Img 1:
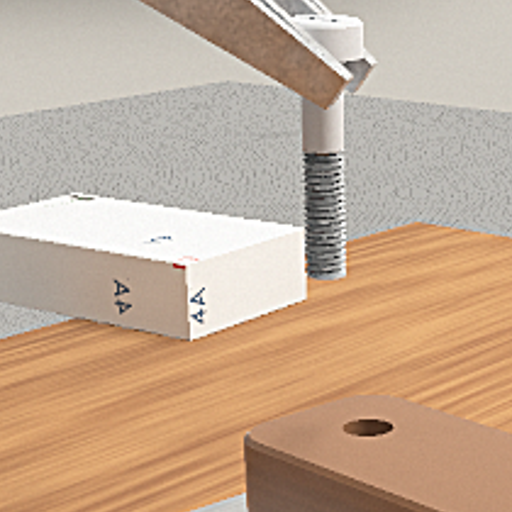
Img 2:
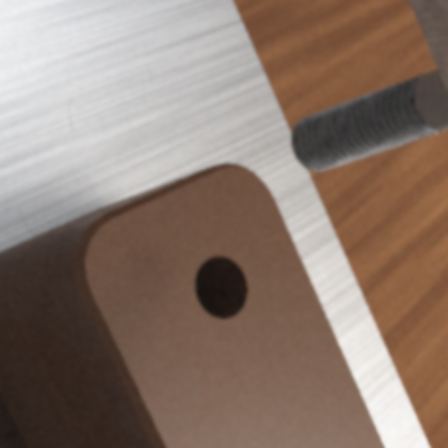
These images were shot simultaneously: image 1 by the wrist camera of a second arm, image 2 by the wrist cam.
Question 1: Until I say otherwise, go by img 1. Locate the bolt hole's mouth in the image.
(367, 427)

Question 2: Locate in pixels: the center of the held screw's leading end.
(325, 275)

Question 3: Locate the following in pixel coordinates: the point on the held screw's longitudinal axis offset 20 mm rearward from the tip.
(322, 133)

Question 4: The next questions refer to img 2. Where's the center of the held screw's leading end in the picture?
(310, 145)

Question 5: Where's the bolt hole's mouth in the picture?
(221, 287)

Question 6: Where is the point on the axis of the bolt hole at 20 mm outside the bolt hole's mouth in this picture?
(339, 256)

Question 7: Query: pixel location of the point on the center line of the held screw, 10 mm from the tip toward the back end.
(377, 121)

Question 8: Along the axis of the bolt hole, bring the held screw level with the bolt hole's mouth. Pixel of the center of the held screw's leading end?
(199, 185)

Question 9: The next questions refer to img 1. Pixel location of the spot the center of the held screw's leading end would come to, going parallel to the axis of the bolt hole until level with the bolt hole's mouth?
(329, 404)

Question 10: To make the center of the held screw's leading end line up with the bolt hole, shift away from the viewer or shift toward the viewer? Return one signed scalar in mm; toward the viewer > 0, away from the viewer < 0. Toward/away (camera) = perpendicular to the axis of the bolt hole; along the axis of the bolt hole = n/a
10.7

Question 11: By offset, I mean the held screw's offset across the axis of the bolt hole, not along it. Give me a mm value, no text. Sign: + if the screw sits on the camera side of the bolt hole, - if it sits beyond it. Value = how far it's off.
-10.7
